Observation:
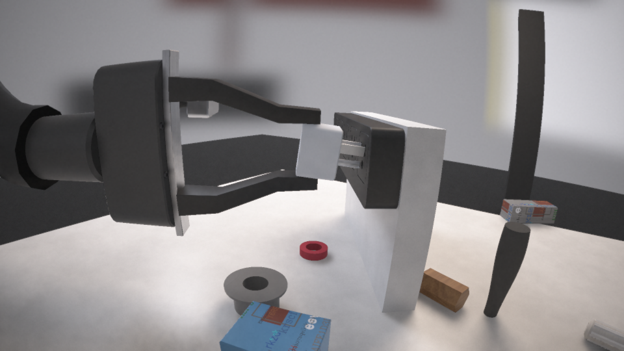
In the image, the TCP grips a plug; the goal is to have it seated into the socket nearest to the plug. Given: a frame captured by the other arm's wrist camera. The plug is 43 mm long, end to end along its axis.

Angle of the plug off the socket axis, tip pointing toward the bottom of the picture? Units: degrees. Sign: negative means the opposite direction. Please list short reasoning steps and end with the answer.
Tip at (361,156)
30 mm back along its center line: (317,150)
If it were straight, that would be at (317,155)
The difference has a component of 5.0 px toward the top of the picture
At about 1.49 px/mm, that's 5.0 / 1.49 = 3.4 mm
Its rear end leans asin(3.4 / 30) = 7° that way, so its tip points toward the bottom of the picture
Answer: 7
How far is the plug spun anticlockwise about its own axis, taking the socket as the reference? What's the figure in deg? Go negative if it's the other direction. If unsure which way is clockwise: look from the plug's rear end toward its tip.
-4
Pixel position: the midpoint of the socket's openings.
(362,156)
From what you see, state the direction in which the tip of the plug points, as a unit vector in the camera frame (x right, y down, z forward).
[0.99, 0.14, 0.07]
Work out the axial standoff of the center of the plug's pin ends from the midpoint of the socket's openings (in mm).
1.1
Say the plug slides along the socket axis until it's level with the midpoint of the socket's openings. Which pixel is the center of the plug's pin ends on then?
(362,157)
